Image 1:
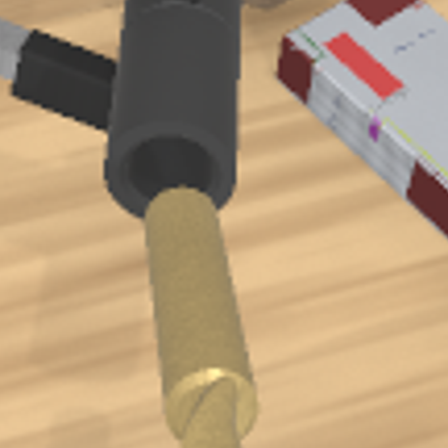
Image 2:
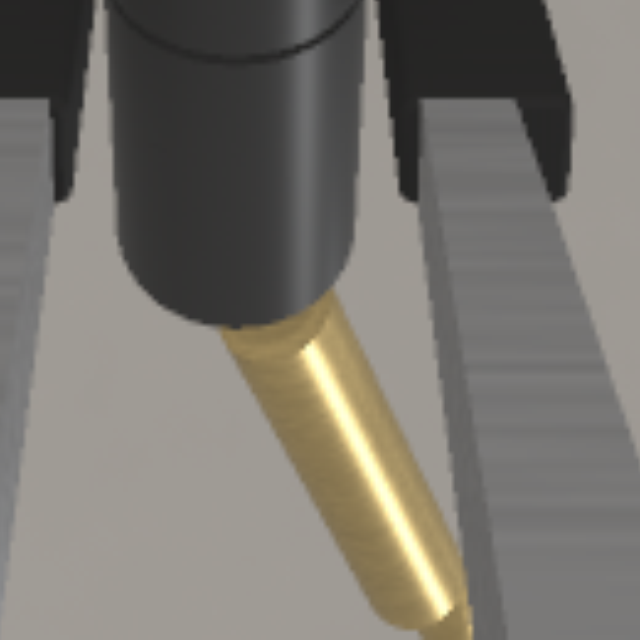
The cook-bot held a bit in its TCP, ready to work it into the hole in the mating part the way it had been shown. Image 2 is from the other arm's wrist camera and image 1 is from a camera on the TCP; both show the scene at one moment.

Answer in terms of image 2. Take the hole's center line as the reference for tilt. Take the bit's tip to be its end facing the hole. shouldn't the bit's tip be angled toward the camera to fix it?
no
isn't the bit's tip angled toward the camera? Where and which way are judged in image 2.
yes
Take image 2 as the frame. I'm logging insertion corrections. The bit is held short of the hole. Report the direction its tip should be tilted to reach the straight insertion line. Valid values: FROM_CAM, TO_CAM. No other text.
FROM_CAM
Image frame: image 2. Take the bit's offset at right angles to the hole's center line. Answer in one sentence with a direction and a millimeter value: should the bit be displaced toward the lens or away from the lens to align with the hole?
It should be displaced 1.4 mm toward the lens.
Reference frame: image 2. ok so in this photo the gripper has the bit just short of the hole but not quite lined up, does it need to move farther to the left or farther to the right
farther to the left
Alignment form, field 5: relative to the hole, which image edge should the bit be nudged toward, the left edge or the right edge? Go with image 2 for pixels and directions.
Left edge
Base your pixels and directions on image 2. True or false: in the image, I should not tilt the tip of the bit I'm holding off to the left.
True
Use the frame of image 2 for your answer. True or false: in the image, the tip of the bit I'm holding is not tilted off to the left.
False
